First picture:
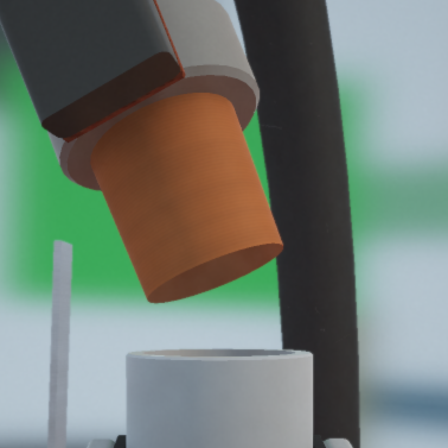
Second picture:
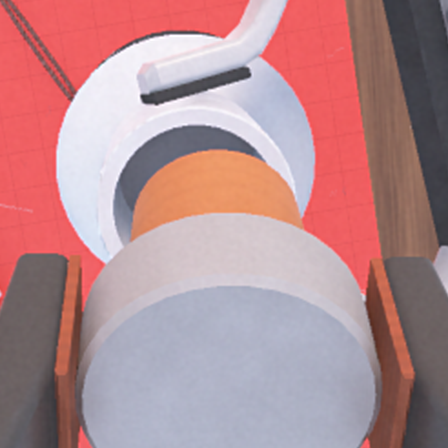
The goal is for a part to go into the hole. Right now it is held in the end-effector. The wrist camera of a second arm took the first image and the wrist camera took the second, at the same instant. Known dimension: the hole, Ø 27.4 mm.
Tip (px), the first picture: (215, 275)
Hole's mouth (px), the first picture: (218, 352)
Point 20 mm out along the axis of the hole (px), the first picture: (218, 240)
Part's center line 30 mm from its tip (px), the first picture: (155, 122)
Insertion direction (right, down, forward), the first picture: [0.00, 1.00, 0.02]
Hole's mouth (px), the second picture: (196, 207)
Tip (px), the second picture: (216, 223)
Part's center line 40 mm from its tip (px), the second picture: (228, 398)
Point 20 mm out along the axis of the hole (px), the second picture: (202, 231)
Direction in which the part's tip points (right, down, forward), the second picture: [0.00, -0.53, 0.85]
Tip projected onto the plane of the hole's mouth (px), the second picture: (211, 207)
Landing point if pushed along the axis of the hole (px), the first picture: (215, 352)
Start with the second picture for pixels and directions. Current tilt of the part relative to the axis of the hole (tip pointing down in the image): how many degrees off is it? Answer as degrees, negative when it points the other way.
-22
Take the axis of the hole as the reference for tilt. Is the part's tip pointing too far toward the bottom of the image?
No
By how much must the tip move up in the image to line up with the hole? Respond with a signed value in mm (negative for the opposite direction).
0.0
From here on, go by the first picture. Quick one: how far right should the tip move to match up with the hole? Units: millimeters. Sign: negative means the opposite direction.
0.5
